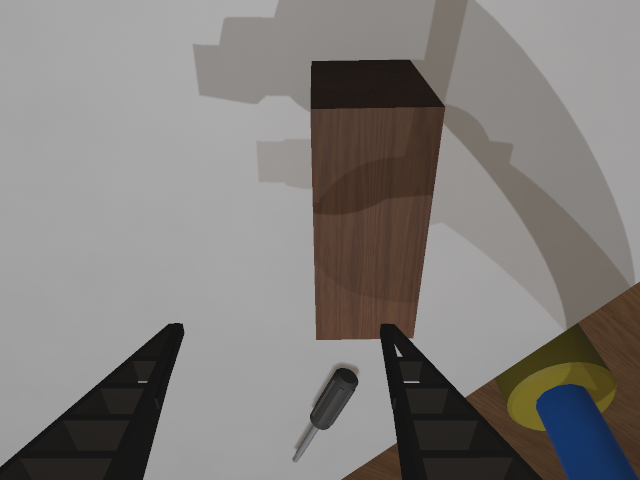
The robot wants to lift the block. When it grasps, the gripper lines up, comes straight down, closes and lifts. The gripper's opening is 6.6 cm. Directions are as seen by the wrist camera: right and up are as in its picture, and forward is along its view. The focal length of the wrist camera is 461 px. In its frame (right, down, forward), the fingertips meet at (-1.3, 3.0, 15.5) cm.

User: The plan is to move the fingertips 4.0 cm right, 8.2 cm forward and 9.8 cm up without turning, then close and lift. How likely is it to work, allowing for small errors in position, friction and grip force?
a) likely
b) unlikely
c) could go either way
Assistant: c

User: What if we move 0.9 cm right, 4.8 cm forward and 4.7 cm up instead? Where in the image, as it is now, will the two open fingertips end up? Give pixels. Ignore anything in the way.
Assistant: (236, 201) and (386, 202)

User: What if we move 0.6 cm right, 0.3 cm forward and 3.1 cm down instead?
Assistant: (203, 416) and (395, 416)

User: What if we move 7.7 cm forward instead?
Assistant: (228, 298) and (360, 299)

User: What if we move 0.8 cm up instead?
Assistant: (182, 303) and (378, 304)

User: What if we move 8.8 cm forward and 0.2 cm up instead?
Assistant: (233, 293) and (358, 293)

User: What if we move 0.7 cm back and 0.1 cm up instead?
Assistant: (177, 329) and (382, 329)

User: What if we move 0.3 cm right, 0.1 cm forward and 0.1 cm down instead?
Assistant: (193, 330) and (388, 330)

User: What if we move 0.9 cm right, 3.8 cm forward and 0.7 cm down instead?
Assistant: (233, 326) and (390, 327)
